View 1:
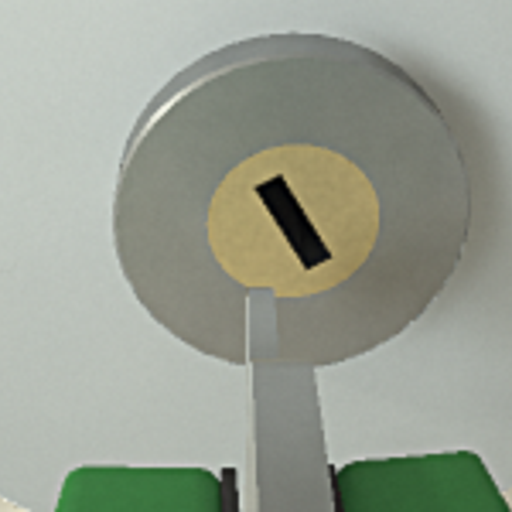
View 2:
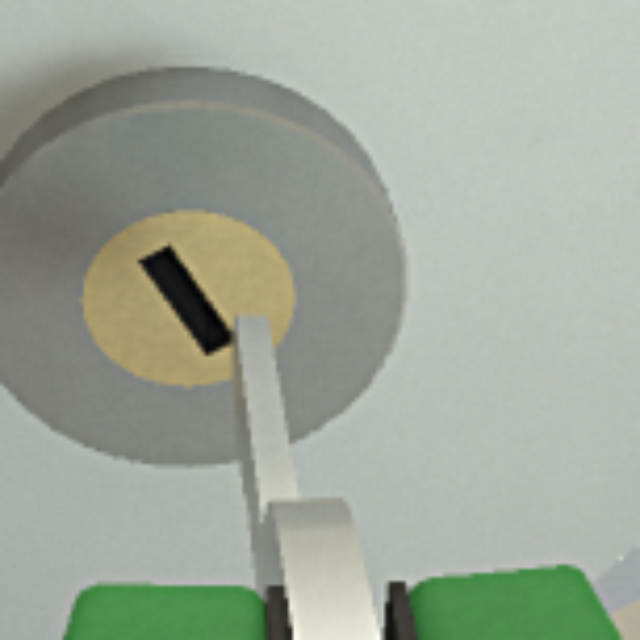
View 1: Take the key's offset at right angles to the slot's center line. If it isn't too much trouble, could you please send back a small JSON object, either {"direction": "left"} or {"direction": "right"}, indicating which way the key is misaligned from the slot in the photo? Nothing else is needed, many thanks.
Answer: {"direction": "left"}
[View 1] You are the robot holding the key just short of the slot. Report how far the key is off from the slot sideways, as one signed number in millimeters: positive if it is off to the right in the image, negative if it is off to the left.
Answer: -3.7 mm
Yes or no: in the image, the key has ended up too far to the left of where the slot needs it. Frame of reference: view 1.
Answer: Yes
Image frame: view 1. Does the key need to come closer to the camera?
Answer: Yes.
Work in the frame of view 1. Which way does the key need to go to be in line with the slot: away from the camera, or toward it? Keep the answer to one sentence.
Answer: It needs to go toward the camera.
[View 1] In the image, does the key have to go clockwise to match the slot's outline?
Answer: No.
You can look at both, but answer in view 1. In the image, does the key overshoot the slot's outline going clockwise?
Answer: Yes.
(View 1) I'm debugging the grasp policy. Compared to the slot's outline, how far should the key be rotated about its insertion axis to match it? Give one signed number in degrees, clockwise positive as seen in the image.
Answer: -30°
